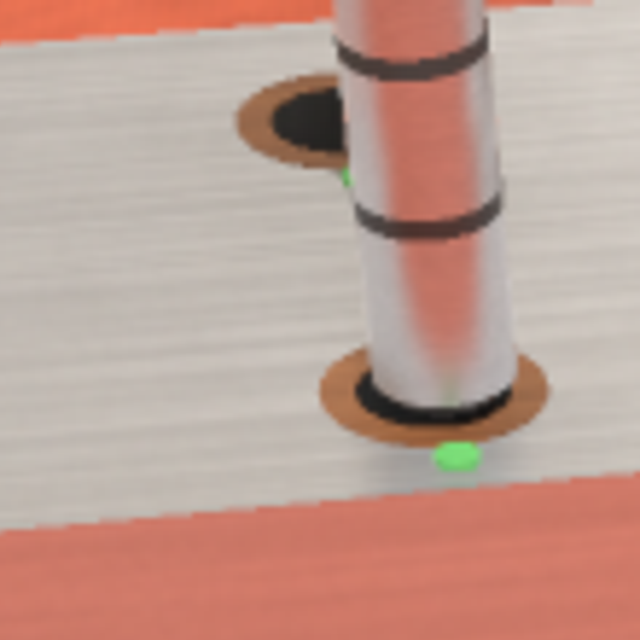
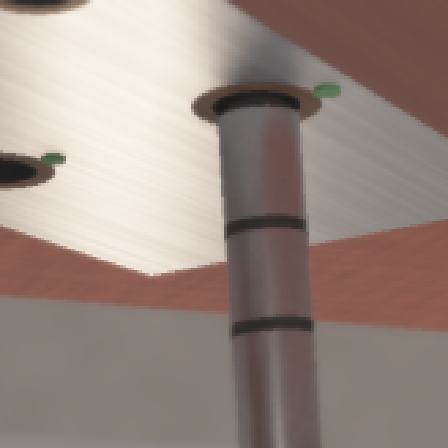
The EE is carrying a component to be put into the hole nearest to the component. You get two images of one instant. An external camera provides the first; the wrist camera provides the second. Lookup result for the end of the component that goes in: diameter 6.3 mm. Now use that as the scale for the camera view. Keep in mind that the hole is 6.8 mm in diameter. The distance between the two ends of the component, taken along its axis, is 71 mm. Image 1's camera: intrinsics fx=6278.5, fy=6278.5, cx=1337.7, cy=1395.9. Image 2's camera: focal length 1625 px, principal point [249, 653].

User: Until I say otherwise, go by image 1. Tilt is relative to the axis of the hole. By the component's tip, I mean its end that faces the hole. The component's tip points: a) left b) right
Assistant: b
